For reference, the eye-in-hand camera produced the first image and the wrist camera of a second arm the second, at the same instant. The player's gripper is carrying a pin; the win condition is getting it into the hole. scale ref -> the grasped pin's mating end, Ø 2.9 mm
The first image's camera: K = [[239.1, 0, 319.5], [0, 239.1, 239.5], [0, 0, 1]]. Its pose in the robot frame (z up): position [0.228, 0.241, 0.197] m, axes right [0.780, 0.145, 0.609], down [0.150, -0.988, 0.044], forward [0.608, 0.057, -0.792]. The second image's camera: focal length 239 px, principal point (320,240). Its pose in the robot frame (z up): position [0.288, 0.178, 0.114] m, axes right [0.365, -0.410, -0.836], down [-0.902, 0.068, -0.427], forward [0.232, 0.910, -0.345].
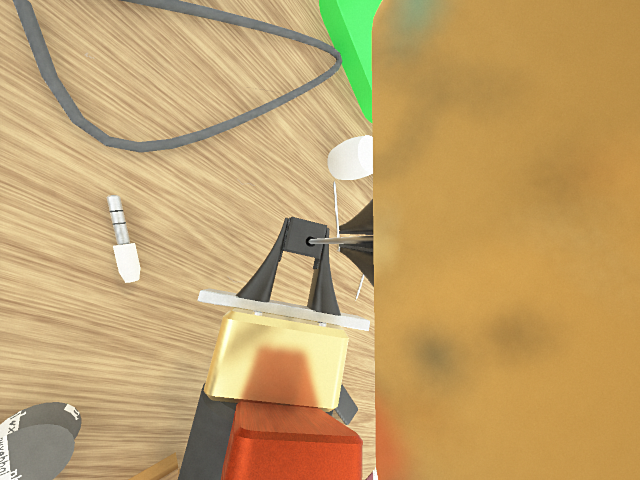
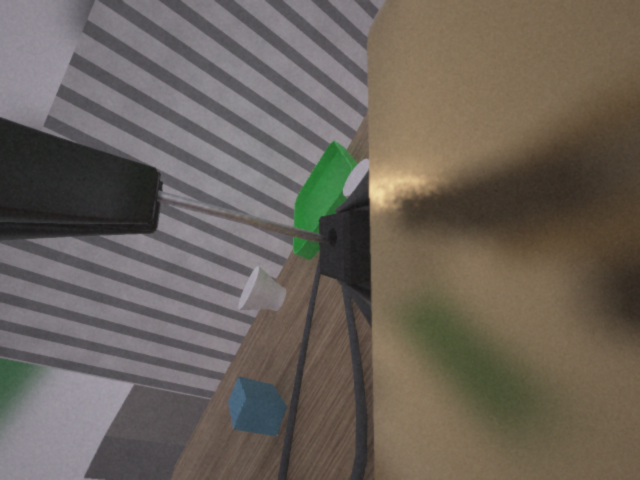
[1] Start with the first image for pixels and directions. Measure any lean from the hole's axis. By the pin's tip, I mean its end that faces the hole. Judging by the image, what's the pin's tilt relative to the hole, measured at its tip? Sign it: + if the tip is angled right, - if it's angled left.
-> -15.5°
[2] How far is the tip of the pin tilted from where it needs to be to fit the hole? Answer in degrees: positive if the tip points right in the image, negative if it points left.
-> -15.5°
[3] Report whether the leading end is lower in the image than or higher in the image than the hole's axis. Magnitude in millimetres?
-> Lower, 0.1 mm
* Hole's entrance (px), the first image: (310,241)
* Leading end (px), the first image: (308,241)
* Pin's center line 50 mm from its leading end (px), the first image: (360,239)
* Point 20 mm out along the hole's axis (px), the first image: (316,240)
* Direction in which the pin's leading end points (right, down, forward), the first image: [-0.45, 0.02, 0.89]
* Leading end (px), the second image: (330,241)
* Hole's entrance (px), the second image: (332,237)
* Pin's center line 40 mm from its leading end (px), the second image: (195,206)
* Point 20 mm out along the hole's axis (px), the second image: (271,239)
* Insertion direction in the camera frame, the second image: [0.91, -0.03, 0.41]
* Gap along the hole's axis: 0.8 mm
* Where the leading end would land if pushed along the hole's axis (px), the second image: (332,241)
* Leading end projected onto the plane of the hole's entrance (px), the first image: (308,241)
